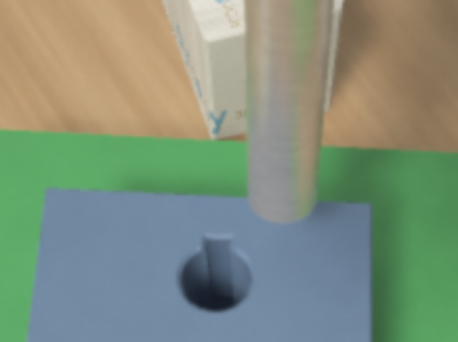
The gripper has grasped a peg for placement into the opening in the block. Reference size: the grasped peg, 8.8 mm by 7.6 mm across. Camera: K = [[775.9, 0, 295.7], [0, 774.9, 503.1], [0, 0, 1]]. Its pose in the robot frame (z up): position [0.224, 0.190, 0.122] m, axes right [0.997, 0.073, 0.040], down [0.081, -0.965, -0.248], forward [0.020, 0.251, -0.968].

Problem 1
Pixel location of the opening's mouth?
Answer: [216, 277]

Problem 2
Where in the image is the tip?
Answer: [282, 196]

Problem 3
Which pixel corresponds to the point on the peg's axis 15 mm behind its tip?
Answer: [286, 74]

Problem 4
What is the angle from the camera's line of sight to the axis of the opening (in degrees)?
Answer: 31

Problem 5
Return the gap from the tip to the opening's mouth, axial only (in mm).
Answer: 9.7

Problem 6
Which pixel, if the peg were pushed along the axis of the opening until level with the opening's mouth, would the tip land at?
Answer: [280, 246]

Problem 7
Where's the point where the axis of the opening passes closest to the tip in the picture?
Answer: [210, 229]

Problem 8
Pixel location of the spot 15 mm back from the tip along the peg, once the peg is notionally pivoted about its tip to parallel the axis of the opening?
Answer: [285, 92]

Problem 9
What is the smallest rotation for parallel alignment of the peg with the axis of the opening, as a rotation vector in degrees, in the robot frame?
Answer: [8, 0, 0]

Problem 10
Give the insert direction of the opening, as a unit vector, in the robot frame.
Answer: [0.00, 0.00, -1.00]

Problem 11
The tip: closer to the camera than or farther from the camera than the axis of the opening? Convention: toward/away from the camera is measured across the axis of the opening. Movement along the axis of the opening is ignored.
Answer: farther

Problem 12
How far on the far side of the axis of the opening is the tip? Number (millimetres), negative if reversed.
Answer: 4.0

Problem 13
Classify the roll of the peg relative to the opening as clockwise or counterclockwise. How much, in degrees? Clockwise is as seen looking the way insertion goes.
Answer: 2° counterclockwise

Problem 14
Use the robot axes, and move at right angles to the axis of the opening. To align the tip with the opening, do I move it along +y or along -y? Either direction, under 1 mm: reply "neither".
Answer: -y

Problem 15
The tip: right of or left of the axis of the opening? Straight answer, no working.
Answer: right

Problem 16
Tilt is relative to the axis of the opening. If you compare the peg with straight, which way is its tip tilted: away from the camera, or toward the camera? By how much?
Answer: Toward the camera, 8 degrees

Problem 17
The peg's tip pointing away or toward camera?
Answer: toward

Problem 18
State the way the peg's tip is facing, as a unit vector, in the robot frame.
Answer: [0.01, -0.15, -0.99]
